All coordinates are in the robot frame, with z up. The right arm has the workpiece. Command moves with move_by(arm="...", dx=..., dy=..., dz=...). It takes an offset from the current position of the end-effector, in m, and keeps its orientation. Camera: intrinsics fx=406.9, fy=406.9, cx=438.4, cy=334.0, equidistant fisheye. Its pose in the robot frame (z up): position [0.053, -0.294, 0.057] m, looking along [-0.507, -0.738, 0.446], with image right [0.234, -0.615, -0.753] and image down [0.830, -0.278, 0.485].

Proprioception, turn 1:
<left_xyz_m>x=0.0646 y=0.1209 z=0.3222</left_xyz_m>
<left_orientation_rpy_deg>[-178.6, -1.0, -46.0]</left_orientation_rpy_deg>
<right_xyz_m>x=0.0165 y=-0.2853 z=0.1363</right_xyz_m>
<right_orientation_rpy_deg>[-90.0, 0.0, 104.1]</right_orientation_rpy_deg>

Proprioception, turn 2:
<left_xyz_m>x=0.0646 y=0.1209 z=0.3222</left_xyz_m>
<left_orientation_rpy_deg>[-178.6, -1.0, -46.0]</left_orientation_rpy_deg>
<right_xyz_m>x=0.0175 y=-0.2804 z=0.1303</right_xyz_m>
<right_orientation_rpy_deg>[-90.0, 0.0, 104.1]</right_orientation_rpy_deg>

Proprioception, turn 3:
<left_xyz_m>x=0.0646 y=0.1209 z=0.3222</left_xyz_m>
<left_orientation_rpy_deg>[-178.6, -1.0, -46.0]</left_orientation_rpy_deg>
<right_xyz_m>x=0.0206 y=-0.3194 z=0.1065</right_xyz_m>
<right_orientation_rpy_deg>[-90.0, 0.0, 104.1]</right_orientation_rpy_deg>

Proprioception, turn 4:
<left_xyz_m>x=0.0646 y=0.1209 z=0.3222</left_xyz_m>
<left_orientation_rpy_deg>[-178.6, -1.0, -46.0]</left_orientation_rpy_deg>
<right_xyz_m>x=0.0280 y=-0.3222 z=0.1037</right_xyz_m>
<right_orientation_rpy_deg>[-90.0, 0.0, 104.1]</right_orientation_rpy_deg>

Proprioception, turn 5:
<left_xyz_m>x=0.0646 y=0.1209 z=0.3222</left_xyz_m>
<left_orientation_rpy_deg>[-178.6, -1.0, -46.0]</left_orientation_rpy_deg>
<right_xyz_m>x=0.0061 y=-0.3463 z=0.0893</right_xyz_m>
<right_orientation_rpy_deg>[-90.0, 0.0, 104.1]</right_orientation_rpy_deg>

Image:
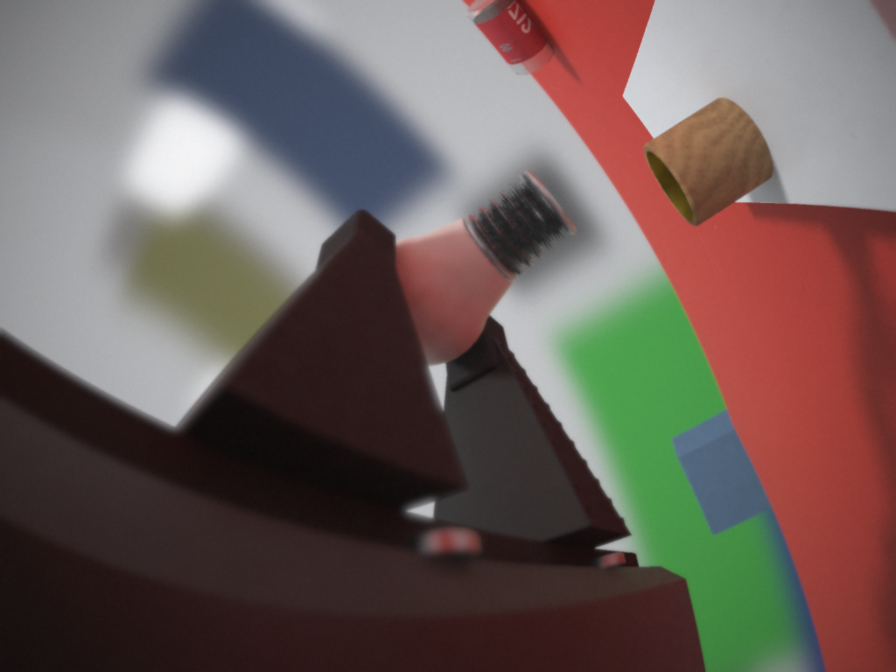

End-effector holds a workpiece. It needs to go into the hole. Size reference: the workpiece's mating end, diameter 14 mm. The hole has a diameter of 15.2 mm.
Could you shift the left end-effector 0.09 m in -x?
move_by(arm="left", dx=-0.0900, dy=0.0000, dz=0.0000)
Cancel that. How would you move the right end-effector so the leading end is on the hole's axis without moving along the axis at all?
move_by(arm="right", dx=0.0018, dy=-0.0125, dz=0.0000)
